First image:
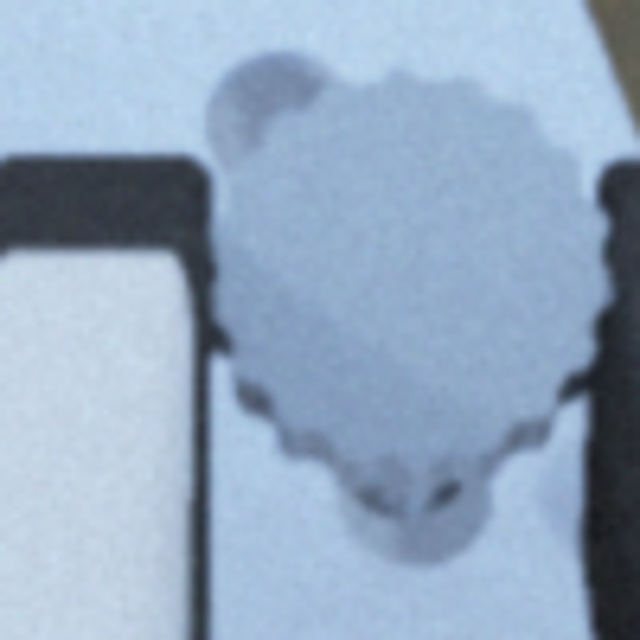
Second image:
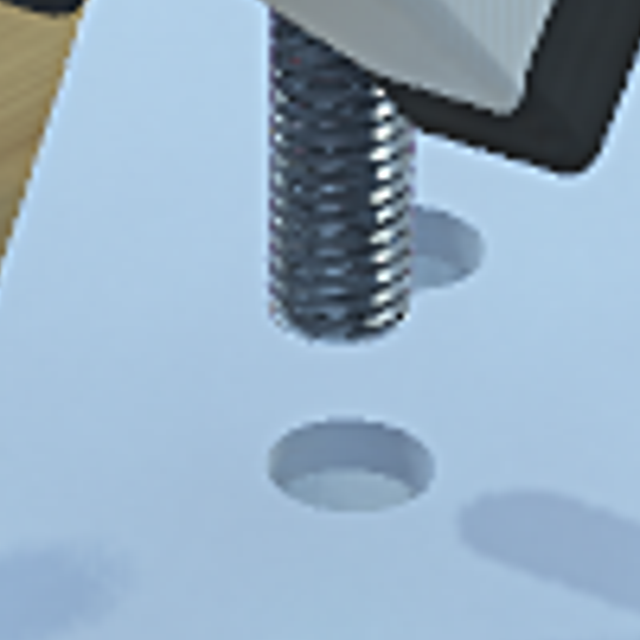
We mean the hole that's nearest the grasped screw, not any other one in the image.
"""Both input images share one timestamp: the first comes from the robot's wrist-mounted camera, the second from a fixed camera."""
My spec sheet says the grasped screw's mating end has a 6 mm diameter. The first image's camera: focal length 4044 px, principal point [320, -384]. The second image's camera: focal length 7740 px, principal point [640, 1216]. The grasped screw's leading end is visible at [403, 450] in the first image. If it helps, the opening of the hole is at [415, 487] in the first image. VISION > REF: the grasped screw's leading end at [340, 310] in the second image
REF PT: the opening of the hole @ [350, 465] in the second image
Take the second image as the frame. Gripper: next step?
Move the grasped screw 0.6 mm right. Then push it straight in.
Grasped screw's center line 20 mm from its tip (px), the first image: [406, 335]
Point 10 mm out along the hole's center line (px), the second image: [357, 256]
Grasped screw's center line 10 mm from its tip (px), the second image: [342, 94]
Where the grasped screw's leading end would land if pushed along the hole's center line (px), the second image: [335, 460]
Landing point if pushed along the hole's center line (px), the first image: [399, 487]
